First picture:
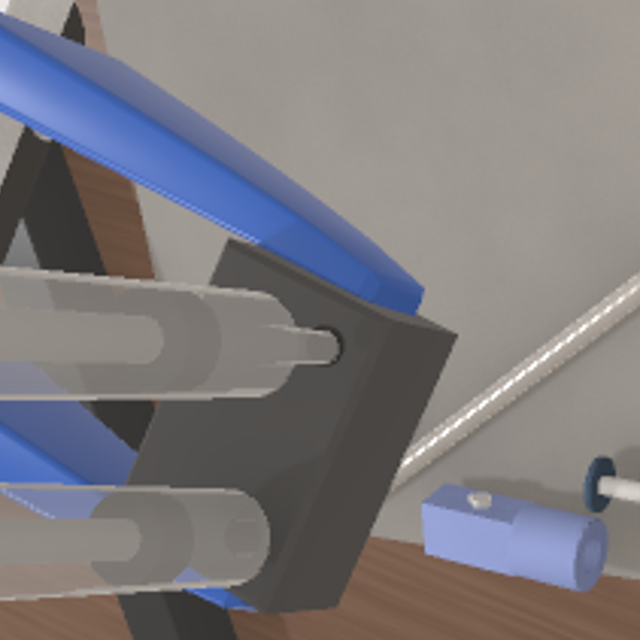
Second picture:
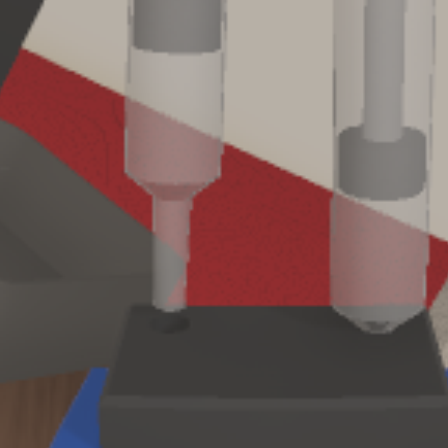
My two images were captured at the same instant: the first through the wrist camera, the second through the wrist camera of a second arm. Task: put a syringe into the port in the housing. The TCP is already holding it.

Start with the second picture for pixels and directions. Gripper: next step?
Tilt the syringe's back end 3° to the left and 3° nearer to the camera, pivoting on its tip. Move the syringe 1.1 mm nearer to the camera. Then push it straight in.
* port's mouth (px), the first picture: [325, 345]
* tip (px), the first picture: [324, 347]
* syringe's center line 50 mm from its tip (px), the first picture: [69, 336]
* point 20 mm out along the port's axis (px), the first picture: [233, 329]
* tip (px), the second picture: [169, 305]
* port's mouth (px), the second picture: [169, 323]
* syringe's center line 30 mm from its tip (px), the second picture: [175, 63]
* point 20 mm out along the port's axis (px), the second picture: [164, 169]
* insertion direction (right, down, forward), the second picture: [0.00, 0.99, 0.17]
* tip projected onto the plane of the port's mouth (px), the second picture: [170, 320]
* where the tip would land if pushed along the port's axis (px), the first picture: [332, 349]

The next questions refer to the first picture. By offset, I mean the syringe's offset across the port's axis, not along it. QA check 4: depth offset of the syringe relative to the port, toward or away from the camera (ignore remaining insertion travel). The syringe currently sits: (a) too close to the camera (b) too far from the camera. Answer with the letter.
a

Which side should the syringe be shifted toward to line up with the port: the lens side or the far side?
the far side
